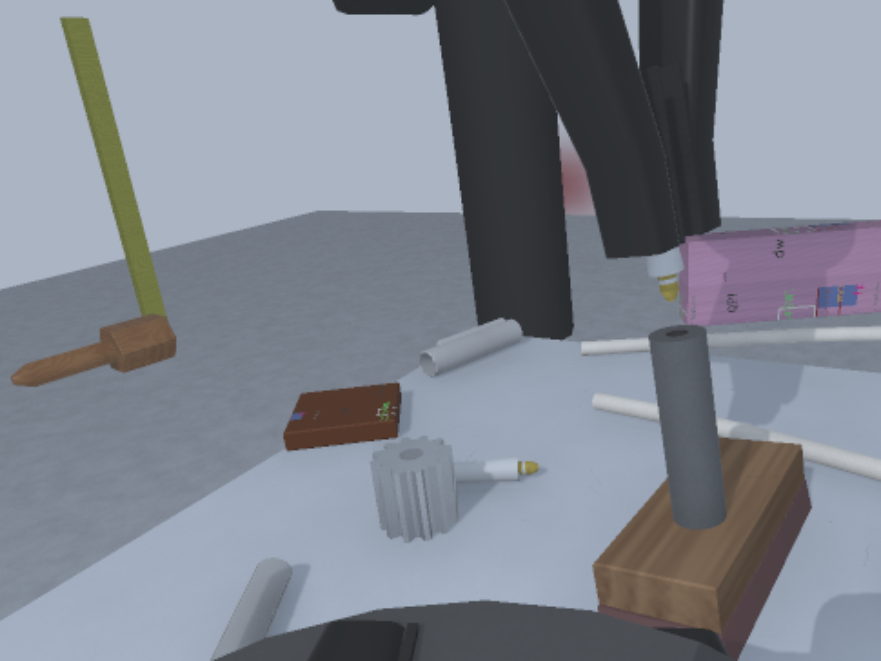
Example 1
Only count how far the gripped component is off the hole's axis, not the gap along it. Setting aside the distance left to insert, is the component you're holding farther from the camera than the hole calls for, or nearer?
Farther
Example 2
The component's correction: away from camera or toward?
Toward the camera.
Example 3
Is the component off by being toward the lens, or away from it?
Away from the lens, 3 mm.
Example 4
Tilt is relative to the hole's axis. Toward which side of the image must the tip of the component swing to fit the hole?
Left
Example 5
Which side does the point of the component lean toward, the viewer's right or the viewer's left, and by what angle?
The viewer's right, 3.7°
